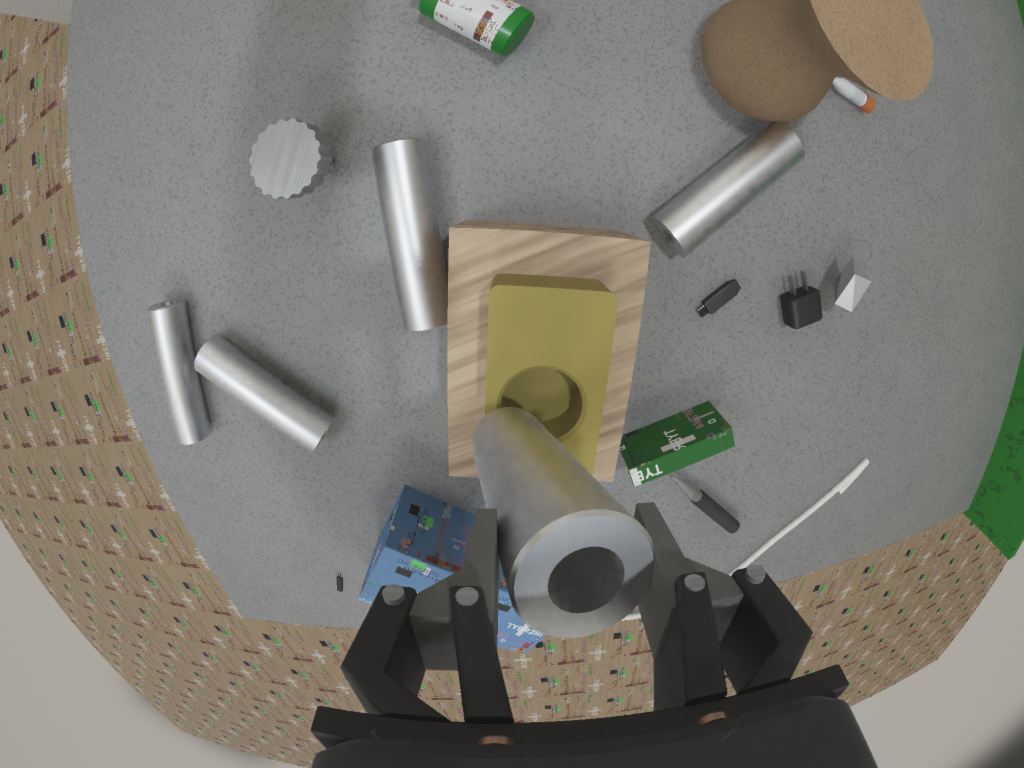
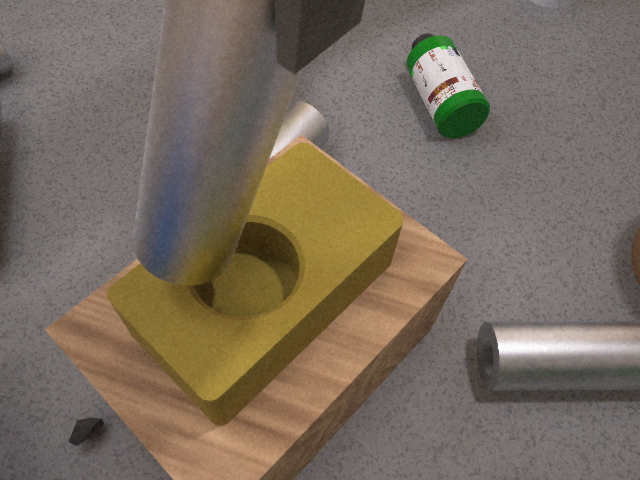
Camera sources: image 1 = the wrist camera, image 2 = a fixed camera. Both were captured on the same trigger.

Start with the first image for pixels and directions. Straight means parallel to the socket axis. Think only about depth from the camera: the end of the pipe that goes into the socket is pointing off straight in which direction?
Away from the camera
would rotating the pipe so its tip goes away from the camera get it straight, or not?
no
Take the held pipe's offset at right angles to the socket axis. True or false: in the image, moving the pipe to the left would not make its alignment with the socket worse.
False
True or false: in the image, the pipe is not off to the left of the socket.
False
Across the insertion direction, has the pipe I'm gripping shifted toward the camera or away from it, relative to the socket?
It has shifted away from the camera.
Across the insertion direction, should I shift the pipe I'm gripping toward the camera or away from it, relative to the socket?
I should shift it toward the camera.
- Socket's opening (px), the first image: (542, 408)
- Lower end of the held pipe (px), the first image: (508, 443)
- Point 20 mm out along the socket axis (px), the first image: (545, 428)
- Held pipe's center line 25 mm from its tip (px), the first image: (517, 458)
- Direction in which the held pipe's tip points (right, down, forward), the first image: [-0.15, -0.13, 0.98]
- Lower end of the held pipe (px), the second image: (184, 243)
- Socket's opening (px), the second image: (245, 264)
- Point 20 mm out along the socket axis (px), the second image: (240, 235)
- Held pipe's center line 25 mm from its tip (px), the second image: (196, 197)
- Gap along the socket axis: 12.2 mm
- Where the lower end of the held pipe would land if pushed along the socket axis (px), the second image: (190, 260)
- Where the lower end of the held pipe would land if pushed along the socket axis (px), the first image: (508, 430)
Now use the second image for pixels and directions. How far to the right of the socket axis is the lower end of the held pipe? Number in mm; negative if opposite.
-19.1
